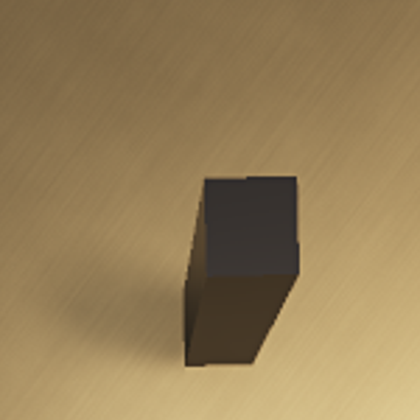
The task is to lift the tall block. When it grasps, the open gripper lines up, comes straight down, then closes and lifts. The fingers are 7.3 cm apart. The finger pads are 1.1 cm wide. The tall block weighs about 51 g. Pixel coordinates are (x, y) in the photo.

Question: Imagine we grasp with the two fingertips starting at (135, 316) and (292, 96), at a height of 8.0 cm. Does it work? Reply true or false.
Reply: false
